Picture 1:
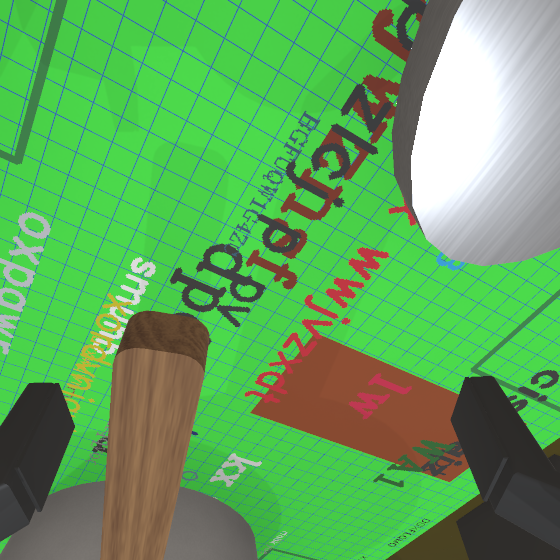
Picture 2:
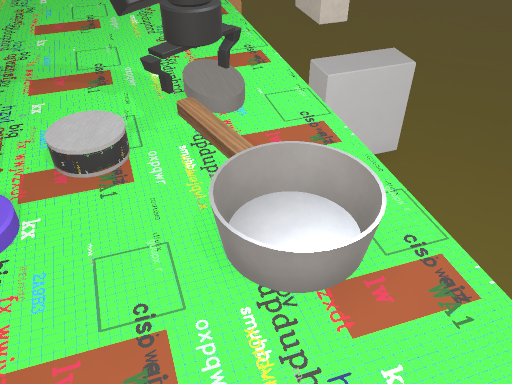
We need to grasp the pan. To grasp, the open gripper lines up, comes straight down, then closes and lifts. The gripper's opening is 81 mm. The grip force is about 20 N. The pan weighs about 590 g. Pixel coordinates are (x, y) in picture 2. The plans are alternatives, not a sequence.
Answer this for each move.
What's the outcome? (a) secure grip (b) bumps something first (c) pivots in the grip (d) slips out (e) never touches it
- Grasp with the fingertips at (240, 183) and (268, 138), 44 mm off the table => c
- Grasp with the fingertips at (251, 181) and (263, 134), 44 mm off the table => c
